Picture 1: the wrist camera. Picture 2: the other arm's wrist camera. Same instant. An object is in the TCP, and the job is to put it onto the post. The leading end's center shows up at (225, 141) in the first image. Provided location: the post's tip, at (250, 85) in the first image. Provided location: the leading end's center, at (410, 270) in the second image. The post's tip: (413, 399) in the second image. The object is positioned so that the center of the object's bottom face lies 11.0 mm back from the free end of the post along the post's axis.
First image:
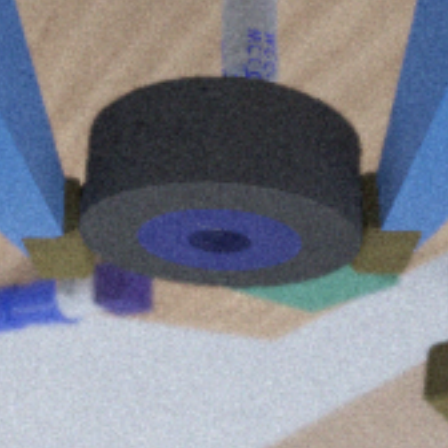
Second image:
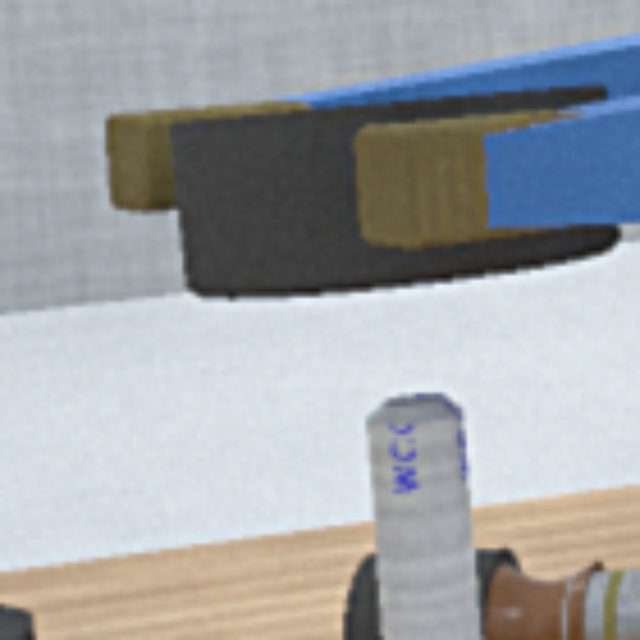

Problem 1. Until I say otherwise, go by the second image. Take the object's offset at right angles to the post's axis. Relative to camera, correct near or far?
Near

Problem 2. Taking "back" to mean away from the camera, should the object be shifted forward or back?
forward

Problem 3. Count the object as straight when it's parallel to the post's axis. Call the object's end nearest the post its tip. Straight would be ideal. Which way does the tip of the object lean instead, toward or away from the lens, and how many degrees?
Toward the lens, 2°

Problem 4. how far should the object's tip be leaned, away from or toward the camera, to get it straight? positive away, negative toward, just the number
+2°
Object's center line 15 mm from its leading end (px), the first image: (219, 240)
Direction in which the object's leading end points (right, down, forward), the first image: [0.06, -0.97, 0.24]
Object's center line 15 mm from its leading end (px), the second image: (394, 105)
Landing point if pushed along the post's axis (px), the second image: (420, 390)
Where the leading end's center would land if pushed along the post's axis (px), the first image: (225, 75)
